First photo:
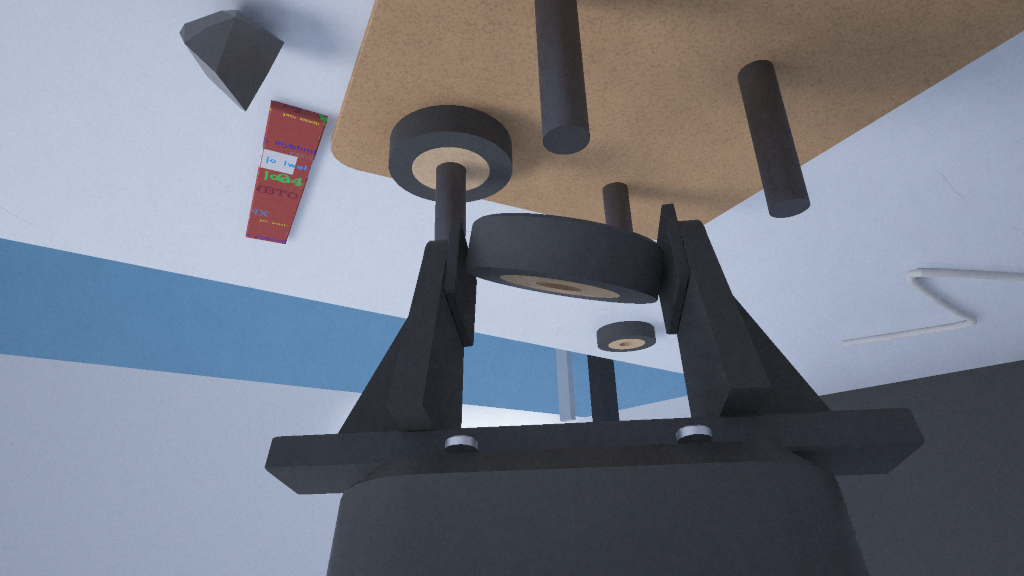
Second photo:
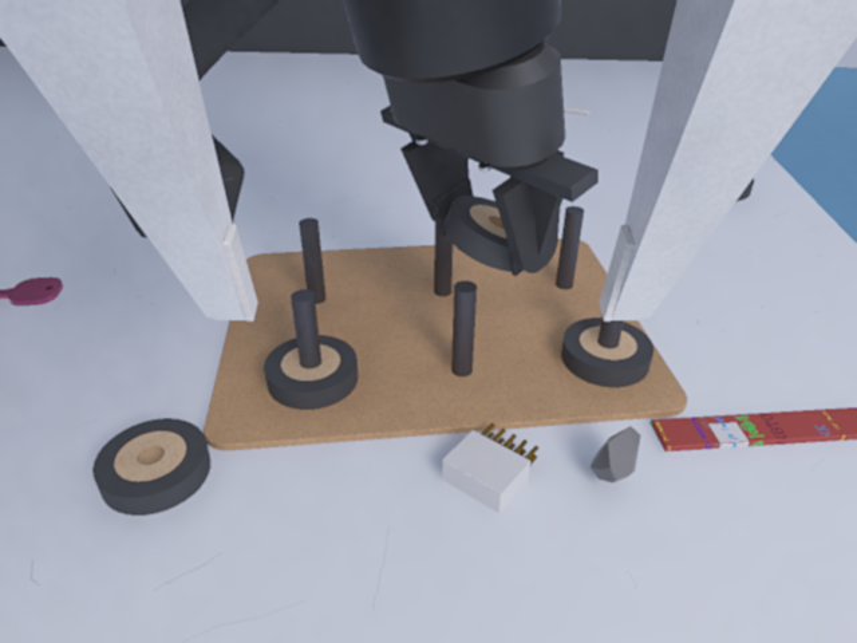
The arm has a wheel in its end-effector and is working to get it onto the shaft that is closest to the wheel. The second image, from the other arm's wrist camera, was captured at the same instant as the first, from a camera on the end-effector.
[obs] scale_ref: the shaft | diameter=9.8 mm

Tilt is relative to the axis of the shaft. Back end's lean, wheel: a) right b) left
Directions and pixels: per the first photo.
b
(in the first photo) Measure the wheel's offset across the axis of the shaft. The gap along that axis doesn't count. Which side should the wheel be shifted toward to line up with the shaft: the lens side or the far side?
the lens side
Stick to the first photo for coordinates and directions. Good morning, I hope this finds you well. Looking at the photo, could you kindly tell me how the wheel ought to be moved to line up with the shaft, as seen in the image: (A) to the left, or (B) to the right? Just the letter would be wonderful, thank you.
B
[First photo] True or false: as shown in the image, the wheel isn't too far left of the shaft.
False
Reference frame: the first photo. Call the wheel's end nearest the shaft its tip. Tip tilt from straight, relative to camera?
16° toward the camera.
